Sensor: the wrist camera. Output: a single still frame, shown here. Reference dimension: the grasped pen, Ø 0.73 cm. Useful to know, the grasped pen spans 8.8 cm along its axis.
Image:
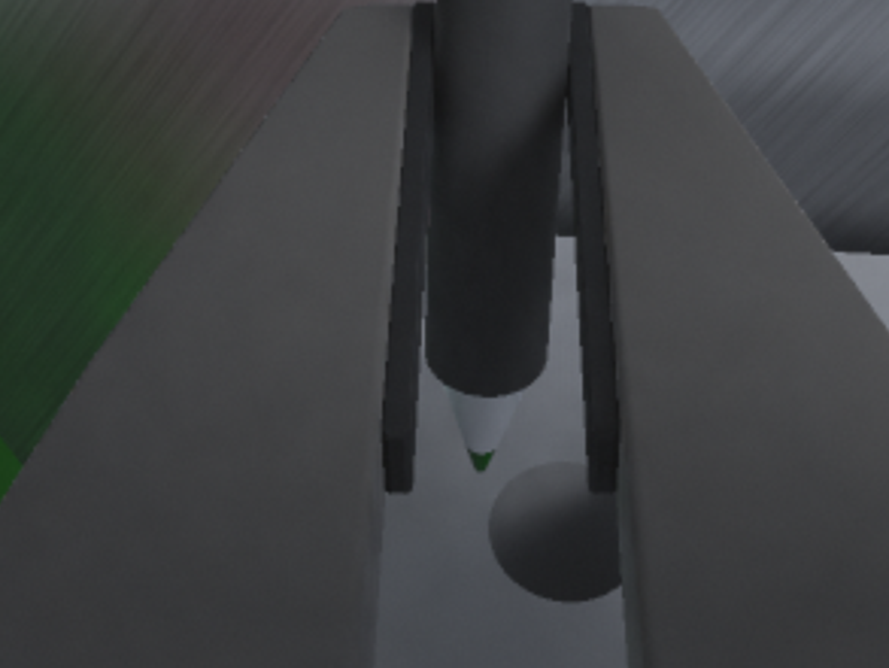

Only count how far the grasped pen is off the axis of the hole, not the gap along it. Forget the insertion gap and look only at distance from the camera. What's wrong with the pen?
Too far from the camera.
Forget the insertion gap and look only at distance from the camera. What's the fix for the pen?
Move it toward the camera.
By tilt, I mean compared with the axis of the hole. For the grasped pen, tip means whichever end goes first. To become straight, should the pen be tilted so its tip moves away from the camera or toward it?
It should be tilted so its tip moves away from the camera.
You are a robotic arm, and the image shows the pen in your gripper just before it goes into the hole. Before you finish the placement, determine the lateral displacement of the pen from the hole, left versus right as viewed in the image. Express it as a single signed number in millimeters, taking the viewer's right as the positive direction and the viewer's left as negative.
-5.4 mm
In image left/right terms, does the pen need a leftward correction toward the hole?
No
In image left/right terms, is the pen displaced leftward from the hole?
Yes
